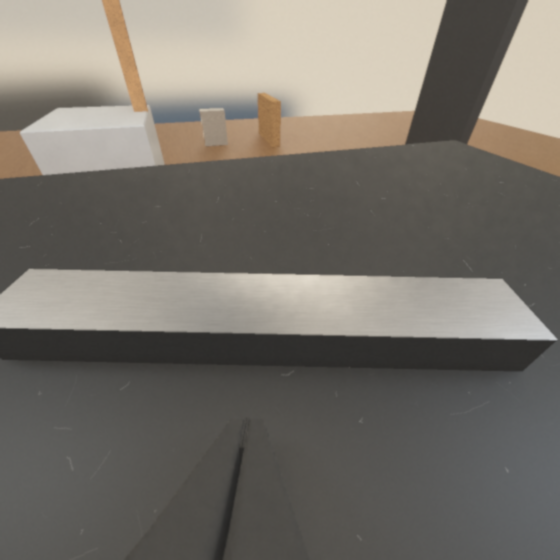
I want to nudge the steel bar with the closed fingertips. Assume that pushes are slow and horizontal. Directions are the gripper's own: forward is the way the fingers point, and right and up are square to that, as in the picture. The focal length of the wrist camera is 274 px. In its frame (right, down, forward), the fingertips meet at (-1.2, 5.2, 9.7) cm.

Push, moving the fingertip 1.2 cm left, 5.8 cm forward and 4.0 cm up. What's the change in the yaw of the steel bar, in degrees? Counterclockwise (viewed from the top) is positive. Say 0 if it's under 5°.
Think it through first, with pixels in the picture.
The push goes from (247, 429) to (235, 291).
In the picture, it goes mostly up.
The center of mass is at (262, 317).
The push's line passes left of the center of mass.
Pushing up, left of the center of mass, turns it clockwise.
Answer: -17

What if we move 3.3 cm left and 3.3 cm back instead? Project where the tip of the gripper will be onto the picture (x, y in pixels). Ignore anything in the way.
(88, 523)

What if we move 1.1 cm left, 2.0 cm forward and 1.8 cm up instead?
(225, 356)

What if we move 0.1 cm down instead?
(247, 432)
